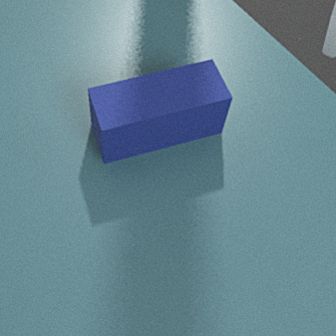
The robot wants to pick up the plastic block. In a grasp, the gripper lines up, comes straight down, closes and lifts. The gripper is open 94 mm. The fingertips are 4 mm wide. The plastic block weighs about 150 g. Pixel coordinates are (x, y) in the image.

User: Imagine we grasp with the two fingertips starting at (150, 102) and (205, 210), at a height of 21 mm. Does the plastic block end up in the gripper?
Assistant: No
